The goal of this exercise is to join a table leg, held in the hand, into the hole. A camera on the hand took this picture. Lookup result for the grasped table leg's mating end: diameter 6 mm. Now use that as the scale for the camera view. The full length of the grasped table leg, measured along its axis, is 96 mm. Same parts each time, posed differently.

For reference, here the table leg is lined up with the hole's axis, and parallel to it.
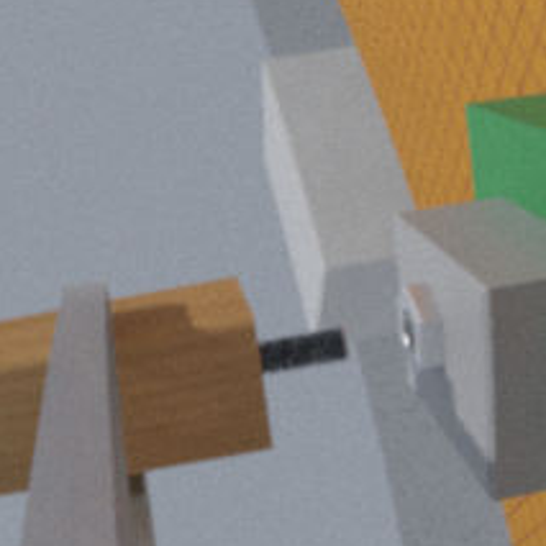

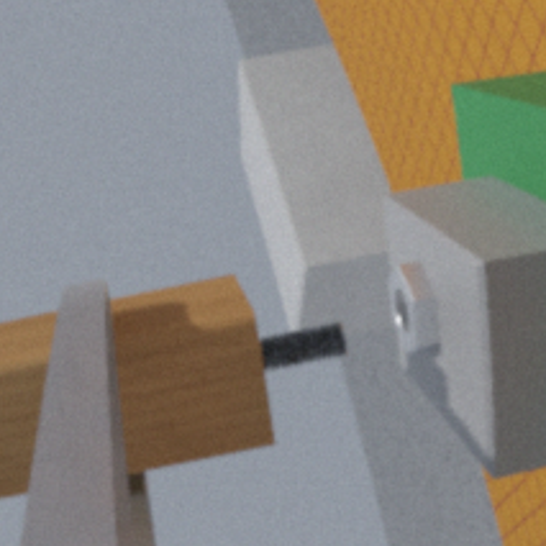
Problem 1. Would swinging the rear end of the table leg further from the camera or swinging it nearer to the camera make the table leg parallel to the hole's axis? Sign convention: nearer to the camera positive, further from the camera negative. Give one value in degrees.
0

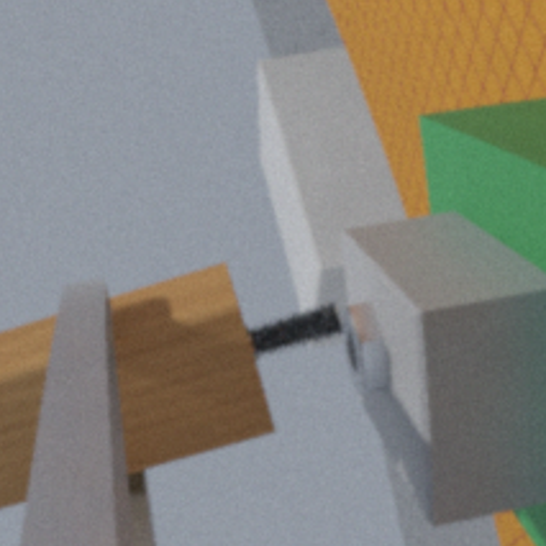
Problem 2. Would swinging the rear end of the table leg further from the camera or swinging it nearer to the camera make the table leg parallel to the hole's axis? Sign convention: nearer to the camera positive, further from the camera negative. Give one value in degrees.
+4

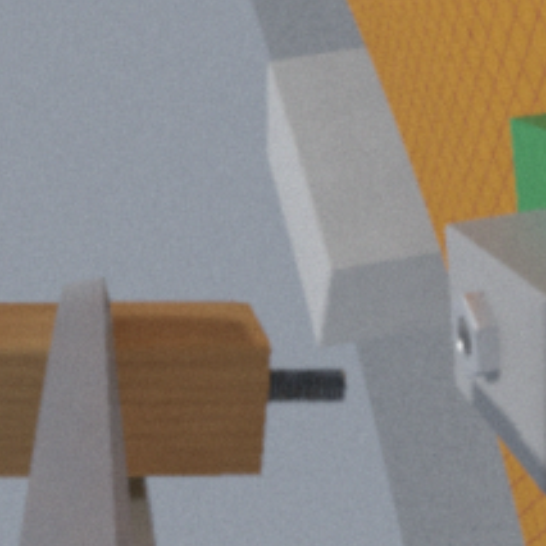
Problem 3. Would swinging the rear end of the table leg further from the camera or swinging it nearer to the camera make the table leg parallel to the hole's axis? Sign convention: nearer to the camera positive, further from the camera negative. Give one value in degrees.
-6

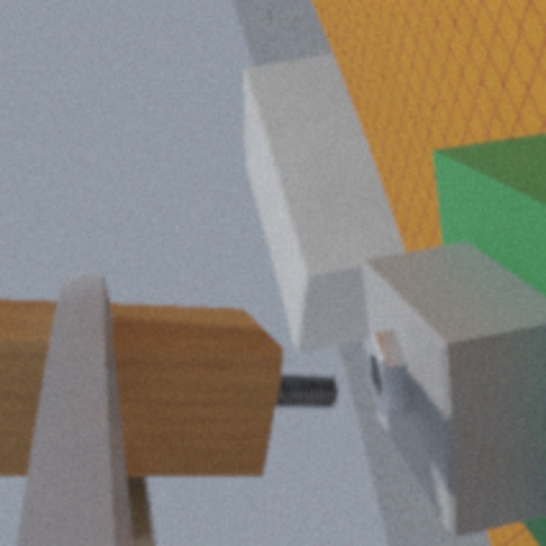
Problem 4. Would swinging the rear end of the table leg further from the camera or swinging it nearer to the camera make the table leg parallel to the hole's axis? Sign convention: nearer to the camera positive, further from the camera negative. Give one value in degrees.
-16

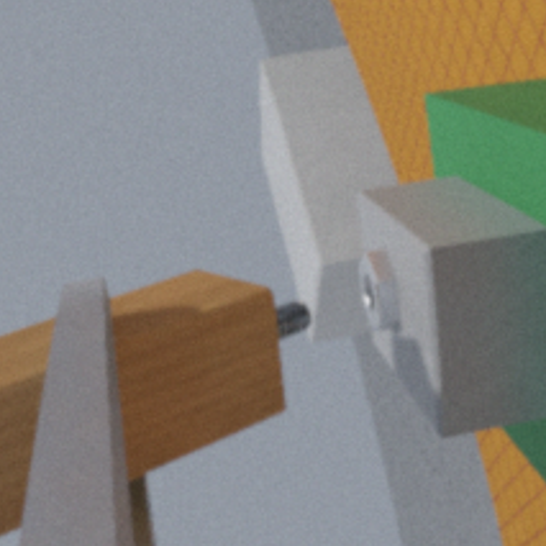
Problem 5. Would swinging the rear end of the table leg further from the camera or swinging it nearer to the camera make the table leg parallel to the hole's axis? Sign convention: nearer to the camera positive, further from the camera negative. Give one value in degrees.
-31

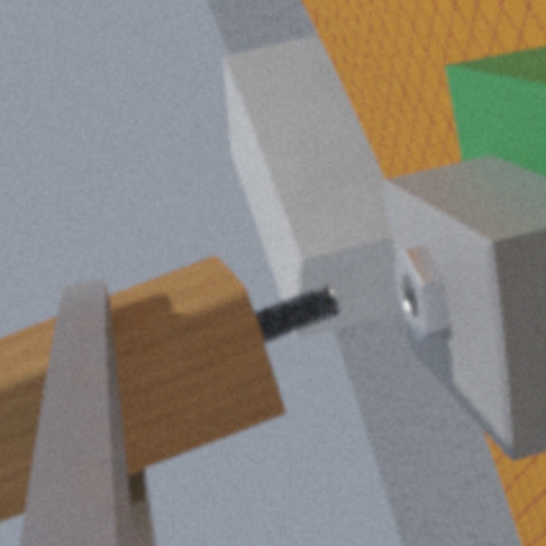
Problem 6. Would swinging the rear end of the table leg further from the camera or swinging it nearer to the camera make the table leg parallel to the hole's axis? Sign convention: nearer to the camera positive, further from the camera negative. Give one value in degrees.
-2

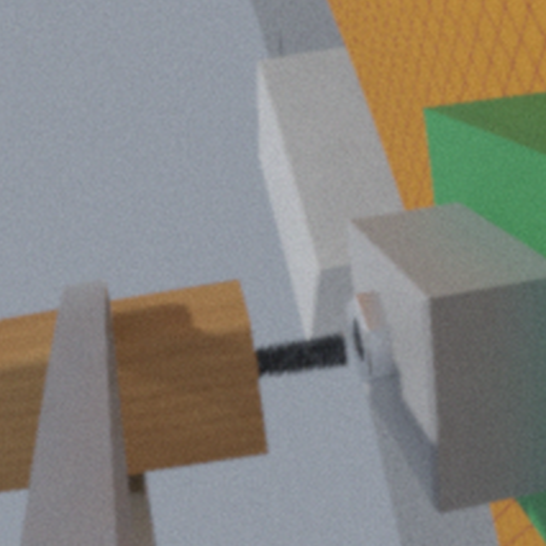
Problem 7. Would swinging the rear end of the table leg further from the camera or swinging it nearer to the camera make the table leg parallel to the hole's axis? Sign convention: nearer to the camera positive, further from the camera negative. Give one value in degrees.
+2
